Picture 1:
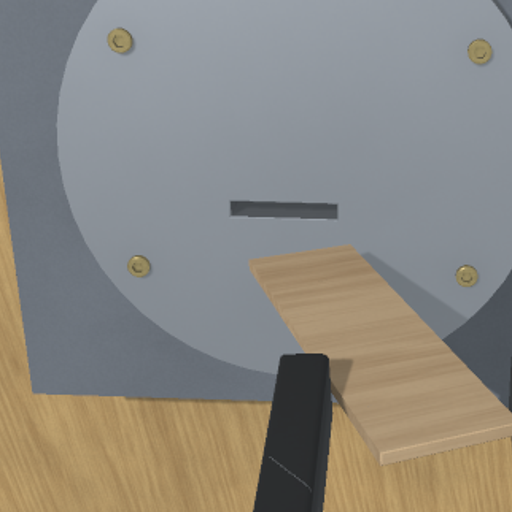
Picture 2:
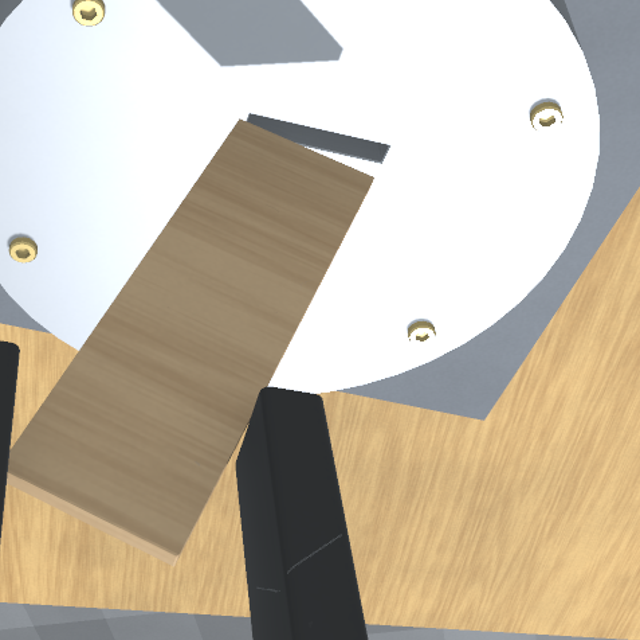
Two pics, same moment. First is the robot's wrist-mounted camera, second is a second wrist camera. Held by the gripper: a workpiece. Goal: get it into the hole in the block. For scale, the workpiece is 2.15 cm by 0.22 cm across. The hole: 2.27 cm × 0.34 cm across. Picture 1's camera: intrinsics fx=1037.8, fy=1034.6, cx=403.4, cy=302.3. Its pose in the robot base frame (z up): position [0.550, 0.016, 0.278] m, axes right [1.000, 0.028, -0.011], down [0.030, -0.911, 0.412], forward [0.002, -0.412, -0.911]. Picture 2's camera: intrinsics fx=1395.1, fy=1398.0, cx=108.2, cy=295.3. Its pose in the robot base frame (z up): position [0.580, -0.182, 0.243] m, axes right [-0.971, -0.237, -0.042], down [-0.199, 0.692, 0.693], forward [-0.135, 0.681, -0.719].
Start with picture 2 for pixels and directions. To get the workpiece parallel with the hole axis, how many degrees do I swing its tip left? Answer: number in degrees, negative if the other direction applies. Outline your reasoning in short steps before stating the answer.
Tip at [304, 152]
50 mm back along its center line: [179, 361]
If it were straight, that would be at [329, 410]
The difference has a component of 143.4 px left
At about 8.31 px/mm, that's 143.4 / 8.31 = 17.3 mm
Its rear end leans asin(17.3 / 50) = 20° that way, so its tip points right
=> 20
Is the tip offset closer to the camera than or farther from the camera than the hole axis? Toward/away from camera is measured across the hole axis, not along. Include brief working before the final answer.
Picture 2: tip at [304, 152], hole at [316, 138]
Picture 1: tip at [300, 256], hole at [284, 210]
Let g be the gap along the axis, d the offset away from picture 2's camera, and s the offset to the right in picture 2
s ≈ -1.9 mm
In picture 2 it looks 1.8 mm out along the axis: 0.61 g + 0.79 d + 0.01 s = 1.8
In picture 1 it looks 7.7 mm out along the axis: 0.35 g - 0.68 d + 0.64 s = 7.7
Solving: g = 12.0 mm, d = -6.9 mm
=> Closer
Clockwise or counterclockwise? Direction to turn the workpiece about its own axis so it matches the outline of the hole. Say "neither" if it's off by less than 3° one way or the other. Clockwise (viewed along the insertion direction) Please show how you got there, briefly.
Across its tip, its midline runs from [238, 123] to [372, 182]
Matched to the hole, that would run from [238, 121] to [371, 184]
So it's rolled about 2° counterclockwise
=> neither
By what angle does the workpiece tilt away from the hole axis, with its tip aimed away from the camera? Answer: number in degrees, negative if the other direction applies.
9
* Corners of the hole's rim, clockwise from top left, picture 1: [230, 201], [337, 204], [337, 219], [231, 216]
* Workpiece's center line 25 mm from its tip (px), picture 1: [338, 303]
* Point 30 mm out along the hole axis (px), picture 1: [265, 263]
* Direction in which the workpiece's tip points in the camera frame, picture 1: [-0.36, -0.38, 0.85]
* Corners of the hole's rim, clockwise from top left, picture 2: [250, 114], [389, 145], [381, 162], [243, 131]
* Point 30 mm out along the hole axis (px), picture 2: [330, 270]
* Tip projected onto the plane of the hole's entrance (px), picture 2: [300, 104]
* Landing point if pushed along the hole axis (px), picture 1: [305, 235]
